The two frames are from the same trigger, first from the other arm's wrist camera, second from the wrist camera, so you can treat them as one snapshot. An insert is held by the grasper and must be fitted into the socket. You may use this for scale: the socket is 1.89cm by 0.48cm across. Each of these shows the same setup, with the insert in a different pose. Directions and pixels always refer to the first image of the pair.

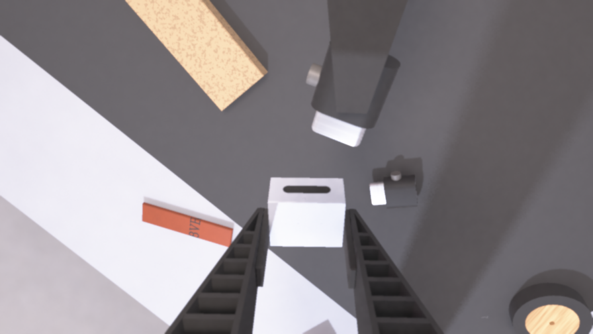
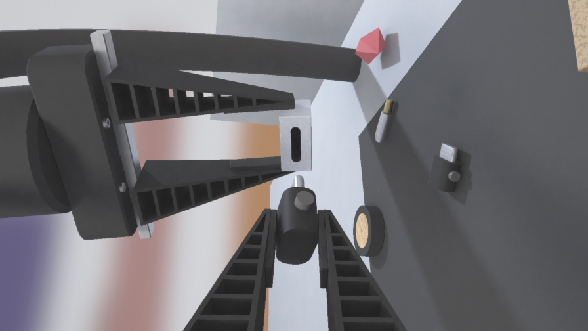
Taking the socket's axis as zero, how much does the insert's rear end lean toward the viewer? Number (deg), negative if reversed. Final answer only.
-3
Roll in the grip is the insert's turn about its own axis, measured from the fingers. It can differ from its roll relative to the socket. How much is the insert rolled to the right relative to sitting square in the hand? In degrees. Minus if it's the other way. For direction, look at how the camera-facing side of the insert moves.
-14
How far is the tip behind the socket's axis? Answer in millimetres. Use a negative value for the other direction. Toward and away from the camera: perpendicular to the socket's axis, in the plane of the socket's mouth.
-0.1
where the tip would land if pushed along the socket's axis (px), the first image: [332, 190]

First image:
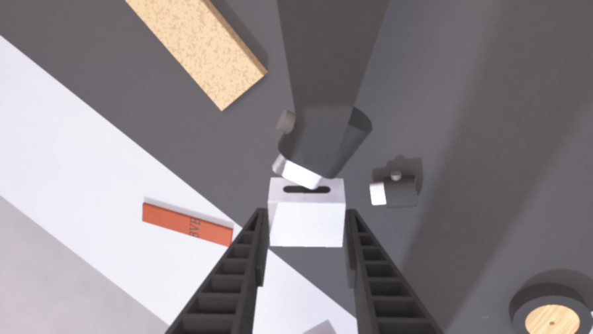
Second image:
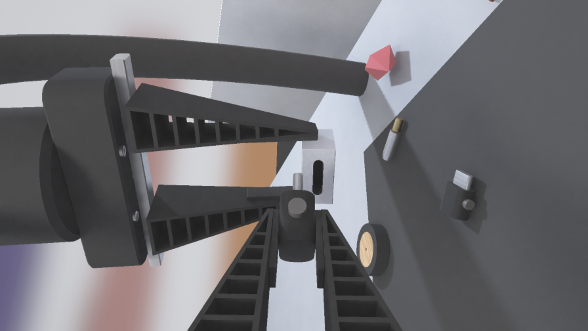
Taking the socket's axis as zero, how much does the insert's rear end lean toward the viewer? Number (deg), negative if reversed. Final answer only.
1
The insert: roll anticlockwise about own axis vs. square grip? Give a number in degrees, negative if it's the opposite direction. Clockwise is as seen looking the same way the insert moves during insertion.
0
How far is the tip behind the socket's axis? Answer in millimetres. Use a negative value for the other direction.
-9.3
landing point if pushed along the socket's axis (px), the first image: [294, 205]
